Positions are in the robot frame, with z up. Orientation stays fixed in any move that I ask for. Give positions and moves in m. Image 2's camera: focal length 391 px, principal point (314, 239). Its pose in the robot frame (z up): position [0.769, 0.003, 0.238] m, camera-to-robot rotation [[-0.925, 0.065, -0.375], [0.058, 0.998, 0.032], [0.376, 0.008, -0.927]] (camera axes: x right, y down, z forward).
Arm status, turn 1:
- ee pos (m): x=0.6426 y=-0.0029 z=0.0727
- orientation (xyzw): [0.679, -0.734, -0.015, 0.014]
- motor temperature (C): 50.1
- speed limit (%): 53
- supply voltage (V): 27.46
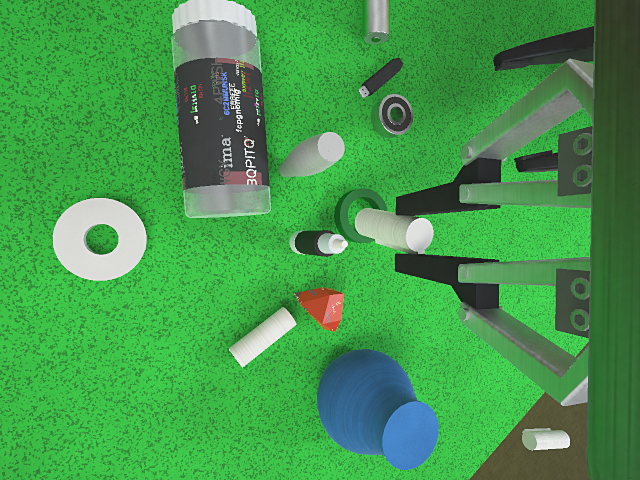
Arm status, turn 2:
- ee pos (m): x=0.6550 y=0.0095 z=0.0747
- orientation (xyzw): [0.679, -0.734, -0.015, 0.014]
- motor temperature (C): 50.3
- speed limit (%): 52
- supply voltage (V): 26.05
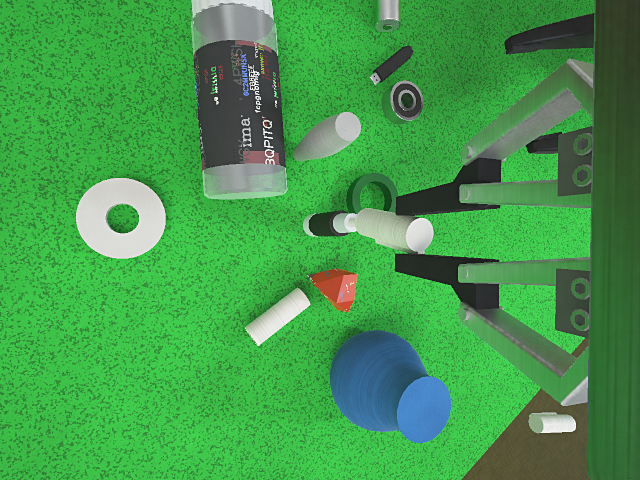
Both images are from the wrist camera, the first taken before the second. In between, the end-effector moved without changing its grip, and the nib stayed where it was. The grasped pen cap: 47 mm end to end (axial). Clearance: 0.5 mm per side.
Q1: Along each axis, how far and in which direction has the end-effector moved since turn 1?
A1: x=0.0124 y=0.0124 z=0.0020
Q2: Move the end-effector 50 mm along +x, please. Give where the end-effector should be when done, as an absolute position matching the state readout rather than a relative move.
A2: x=0.7050 y=0.0095 z=0.0747
